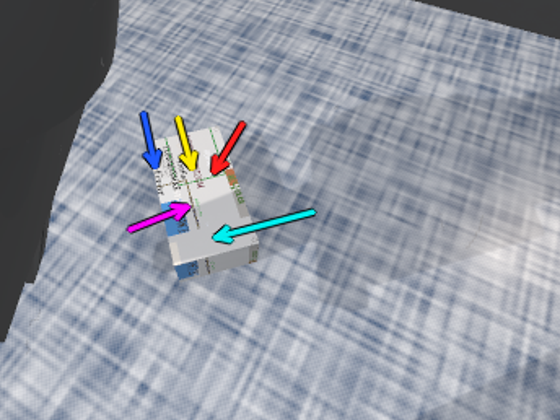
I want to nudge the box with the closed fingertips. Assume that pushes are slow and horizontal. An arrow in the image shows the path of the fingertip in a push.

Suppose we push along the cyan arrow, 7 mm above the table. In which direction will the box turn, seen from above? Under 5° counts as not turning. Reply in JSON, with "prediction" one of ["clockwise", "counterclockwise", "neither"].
{"prediction": "clockwise"}
